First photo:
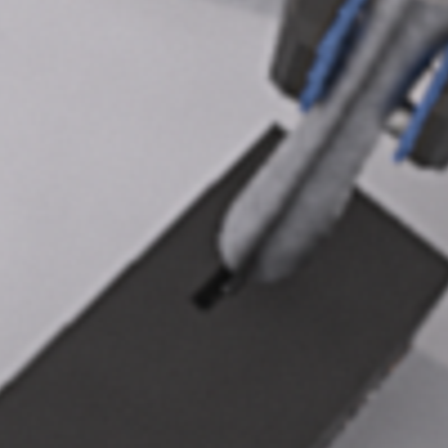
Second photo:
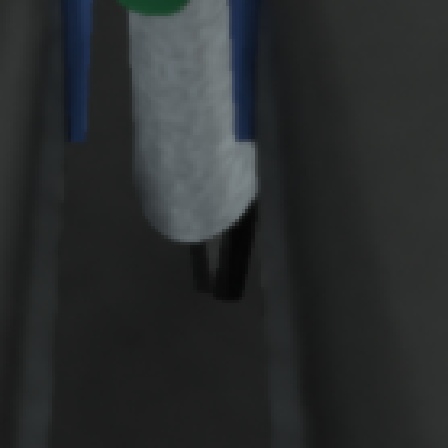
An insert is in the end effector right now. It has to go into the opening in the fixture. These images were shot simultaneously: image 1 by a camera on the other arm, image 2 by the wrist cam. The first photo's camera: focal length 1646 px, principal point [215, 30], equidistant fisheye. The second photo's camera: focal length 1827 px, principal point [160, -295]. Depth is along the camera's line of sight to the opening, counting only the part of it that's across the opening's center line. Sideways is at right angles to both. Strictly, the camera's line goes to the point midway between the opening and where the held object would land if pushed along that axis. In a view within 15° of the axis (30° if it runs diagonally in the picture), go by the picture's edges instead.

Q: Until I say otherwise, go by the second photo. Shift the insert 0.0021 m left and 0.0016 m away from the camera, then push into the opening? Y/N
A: No. That move goes the wrong way. Tilt the insert's rear end 4° right, pivoting on its tip. Turn it 2° clockwise, as seen from its rear end. Shift the insert 0.0021 m right and 0.0016 m away from the camera. Then slide it straight in.

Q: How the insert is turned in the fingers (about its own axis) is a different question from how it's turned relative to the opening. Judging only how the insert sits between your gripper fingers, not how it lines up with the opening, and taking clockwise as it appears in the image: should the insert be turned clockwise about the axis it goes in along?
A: No
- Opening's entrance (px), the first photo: [225, 277]
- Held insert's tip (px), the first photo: [250, 269]
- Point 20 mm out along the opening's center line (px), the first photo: [265, 191]
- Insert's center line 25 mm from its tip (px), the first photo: [317, 165]
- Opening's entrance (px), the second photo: [235, 247]
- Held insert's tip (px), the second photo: [211, 247]
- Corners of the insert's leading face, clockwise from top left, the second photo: [211, 202], [226, 204], [212, 293], [196, 292]
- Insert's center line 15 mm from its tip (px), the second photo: [198, 128]
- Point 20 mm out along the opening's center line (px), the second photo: [236, 89]
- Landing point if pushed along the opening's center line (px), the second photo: [211, 262]
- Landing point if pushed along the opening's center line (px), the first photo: [246, 277]

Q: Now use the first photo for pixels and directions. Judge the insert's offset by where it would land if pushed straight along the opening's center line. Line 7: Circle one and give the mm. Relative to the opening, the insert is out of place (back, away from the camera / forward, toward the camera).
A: Back, away from the camera, 1.3 mm
